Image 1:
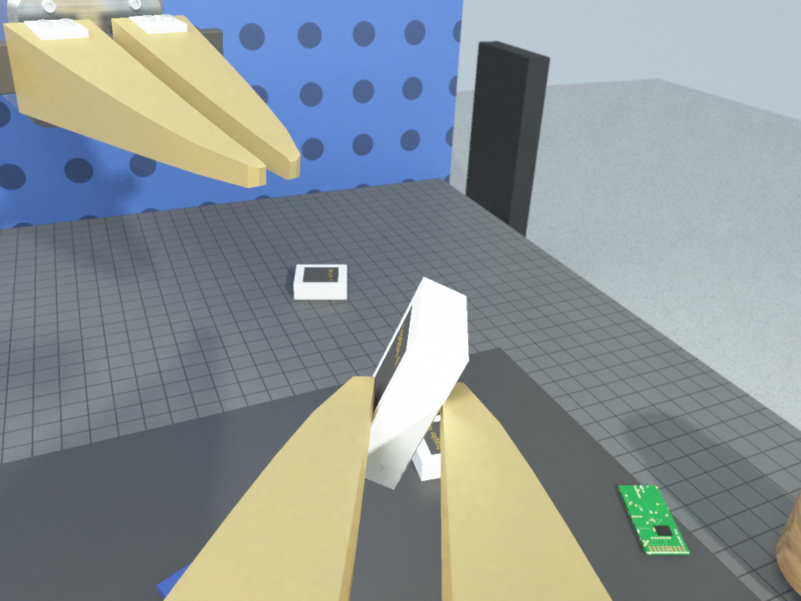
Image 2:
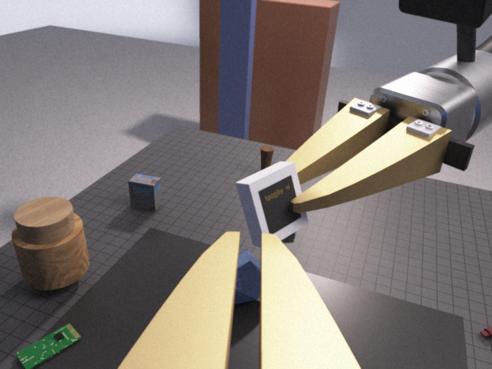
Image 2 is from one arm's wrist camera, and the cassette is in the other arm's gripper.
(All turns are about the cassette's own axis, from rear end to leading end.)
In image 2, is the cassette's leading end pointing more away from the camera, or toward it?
toward

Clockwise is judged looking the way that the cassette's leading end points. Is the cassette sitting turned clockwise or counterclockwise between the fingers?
clockwise

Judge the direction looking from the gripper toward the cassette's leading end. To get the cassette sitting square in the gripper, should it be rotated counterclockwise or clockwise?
counterclockwise
